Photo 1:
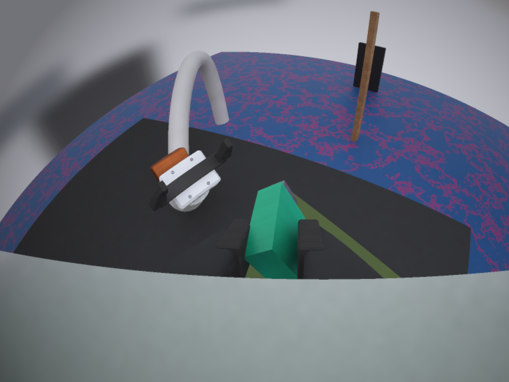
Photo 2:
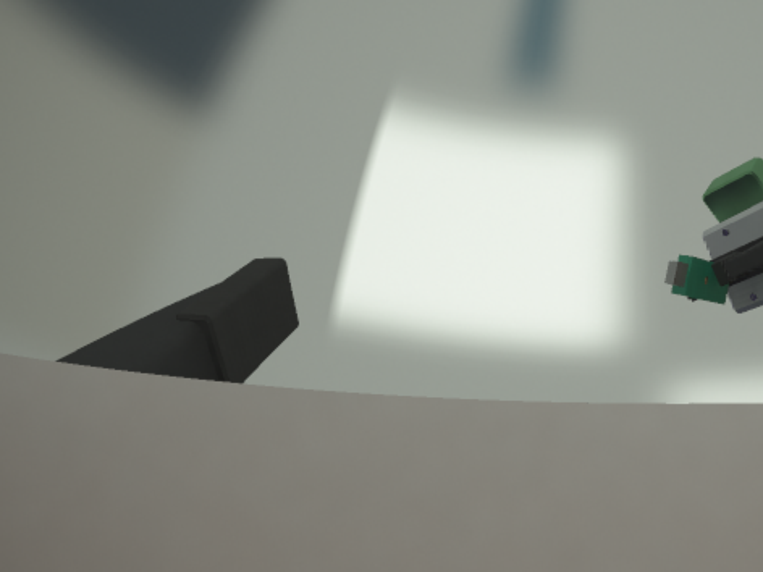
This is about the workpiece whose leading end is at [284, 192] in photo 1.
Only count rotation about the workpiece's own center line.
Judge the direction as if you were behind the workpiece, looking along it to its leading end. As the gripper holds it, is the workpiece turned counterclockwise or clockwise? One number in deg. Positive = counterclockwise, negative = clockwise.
+26.3
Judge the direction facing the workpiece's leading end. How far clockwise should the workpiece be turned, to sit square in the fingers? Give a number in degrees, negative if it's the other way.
-26.3
